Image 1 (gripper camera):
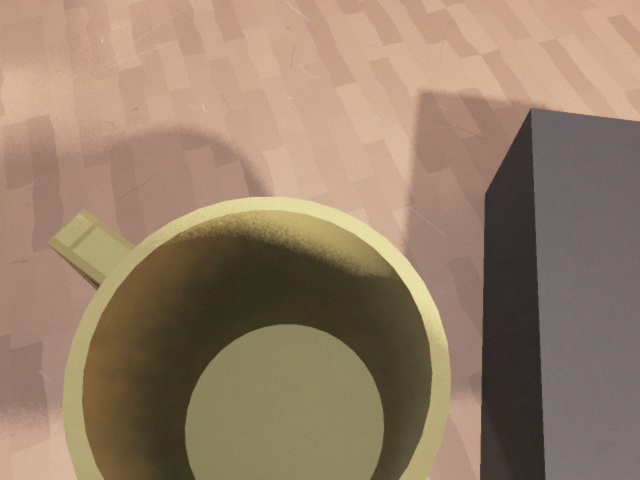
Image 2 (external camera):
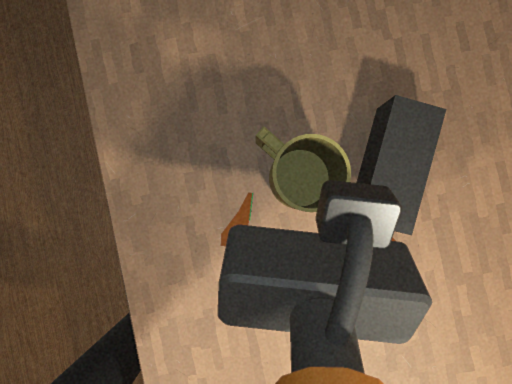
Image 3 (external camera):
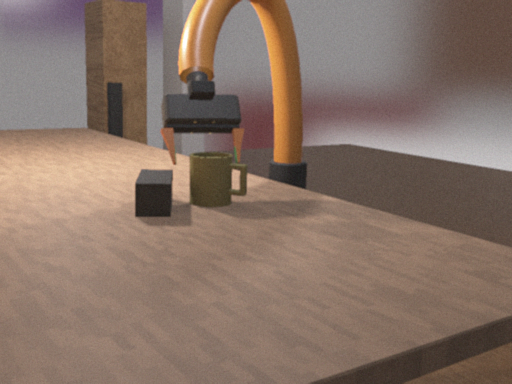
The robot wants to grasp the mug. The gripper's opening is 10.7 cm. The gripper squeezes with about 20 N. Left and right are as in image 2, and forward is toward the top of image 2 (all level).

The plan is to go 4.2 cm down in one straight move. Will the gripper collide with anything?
Yes.
